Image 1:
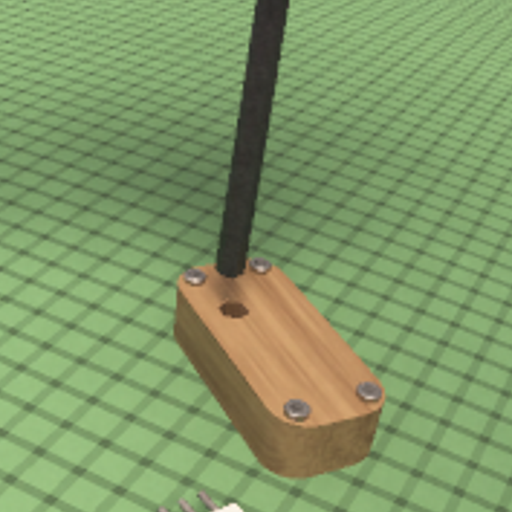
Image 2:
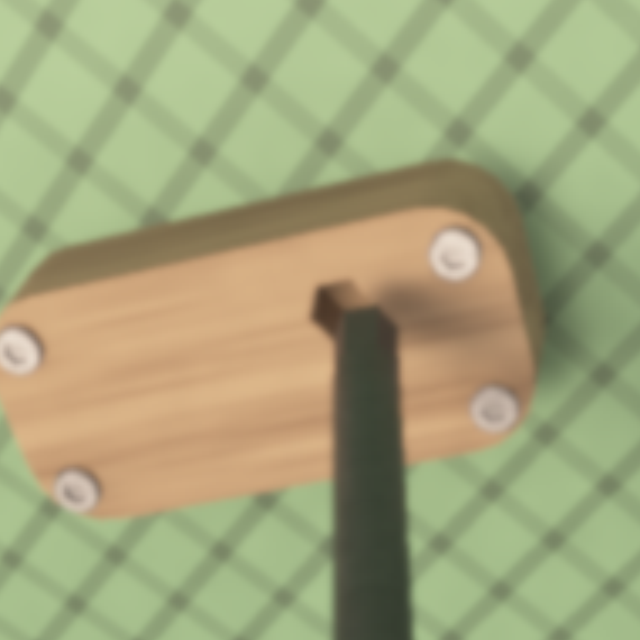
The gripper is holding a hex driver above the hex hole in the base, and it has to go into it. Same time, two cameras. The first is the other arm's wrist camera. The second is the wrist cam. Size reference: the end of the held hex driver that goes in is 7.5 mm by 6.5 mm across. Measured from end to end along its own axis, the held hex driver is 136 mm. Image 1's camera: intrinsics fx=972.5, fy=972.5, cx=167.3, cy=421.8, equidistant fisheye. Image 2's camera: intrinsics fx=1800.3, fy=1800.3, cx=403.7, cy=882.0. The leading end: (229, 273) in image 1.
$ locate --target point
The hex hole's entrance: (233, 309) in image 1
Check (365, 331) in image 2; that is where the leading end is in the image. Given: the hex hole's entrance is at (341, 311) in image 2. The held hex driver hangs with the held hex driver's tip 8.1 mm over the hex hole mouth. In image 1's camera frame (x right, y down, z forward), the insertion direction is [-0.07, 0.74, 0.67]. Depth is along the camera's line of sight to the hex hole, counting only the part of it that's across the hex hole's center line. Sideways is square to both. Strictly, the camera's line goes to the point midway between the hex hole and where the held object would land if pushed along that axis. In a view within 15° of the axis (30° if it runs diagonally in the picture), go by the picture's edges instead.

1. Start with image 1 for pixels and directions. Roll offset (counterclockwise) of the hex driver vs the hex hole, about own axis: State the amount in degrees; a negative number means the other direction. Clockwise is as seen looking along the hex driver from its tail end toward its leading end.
-5
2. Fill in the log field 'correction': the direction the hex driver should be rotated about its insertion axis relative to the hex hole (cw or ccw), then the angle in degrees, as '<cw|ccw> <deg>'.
ccw 5
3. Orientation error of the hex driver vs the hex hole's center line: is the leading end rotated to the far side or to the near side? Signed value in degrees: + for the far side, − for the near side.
-10
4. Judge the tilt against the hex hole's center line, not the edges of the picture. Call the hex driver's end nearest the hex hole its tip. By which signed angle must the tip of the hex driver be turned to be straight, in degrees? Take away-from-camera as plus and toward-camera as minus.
+10°
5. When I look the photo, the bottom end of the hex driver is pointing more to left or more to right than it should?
left
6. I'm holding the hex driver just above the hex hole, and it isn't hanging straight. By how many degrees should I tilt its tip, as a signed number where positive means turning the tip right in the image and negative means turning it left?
2°
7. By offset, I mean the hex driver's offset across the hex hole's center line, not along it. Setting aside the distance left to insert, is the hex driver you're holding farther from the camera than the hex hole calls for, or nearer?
Farther
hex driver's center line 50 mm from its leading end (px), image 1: (260, 76)
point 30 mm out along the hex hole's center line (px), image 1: (247, 204)
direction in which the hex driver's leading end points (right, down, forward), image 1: [-0.12, 0.84, 0.53]
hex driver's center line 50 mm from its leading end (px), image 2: (372, 596)
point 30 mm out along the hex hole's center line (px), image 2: (296, 429)
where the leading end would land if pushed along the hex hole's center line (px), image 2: (375, 302)
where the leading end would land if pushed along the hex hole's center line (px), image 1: (225, 299)
